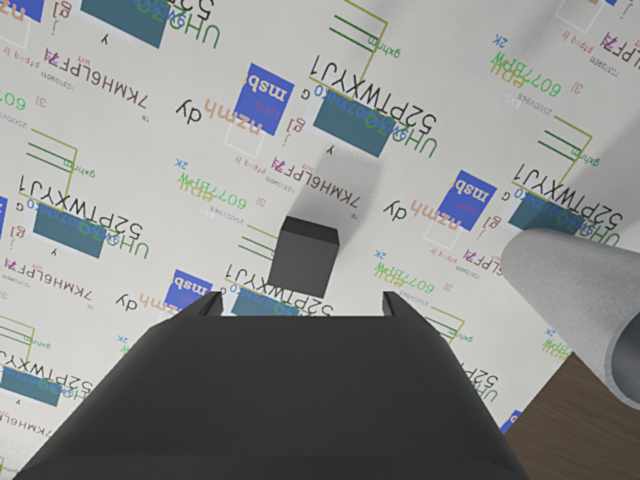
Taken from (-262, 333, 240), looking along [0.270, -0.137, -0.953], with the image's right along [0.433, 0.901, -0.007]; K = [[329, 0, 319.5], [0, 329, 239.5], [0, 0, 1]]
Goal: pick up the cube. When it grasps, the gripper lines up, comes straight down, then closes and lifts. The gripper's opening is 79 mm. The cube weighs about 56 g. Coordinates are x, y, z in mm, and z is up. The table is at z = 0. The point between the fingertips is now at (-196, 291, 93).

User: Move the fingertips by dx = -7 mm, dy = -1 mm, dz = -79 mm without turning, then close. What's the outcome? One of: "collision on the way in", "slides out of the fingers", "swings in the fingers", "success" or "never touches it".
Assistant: success

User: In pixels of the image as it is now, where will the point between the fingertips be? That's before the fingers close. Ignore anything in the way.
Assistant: (303, 240)

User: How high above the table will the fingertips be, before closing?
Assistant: 14 mm
